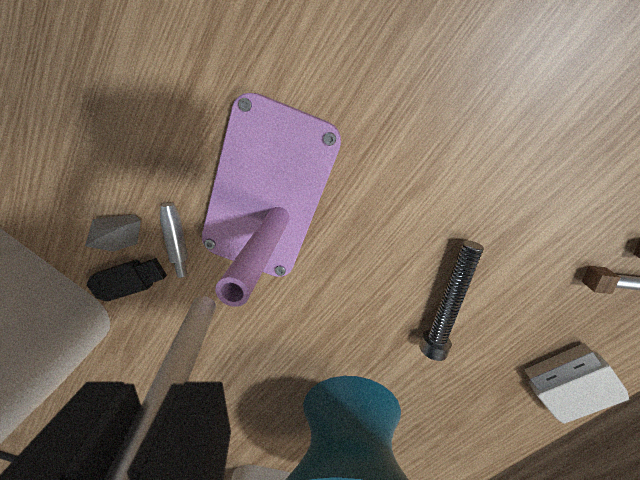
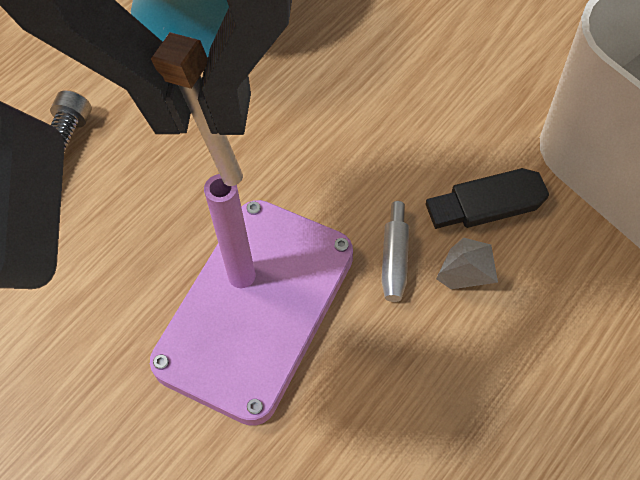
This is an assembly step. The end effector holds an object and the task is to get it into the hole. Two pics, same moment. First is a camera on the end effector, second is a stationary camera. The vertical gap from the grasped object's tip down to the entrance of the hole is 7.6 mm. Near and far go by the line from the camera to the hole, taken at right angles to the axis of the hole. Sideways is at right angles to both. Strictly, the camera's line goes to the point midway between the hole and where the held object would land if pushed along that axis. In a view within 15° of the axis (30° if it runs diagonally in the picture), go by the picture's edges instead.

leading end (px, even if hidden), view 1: (204, 304)
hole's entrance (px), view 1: (232, 292)
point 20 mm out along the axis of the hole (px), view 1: (203, 339)
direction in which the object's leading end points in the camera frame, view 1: [-0.05, -0.43, 0.90]
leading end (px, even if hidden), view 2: (233, 178)
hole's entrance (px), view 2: (220, 187)
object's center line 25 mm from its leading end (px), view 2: (210, 127)
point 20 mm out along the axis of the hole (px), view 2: (211, 152)
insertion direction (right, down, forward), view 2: [0.03, 0.47, 0.88]
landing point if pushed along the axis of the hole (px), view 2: (235, 191)
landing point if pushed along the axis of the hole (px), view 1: (215, 289)

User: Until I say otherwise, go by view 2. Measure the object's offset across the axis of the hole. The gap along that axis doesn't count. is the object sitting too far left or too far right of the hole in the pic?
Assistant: too far right

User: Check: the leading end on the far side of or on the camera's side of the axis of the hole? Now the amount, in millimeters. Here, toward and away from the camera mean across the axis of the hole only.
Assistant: 2.4 mm to the camera's side

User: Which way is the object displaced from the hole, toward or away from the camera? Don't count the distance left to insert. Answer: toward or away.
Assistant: toward

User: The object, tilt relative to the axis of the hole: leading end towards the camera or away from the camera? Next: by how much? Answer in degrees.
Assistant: 5 degrees towards

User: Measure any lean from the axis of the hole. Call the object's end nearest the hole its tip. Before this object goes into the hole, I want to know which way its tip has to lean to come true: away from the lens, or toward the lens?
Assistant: Away from the lens
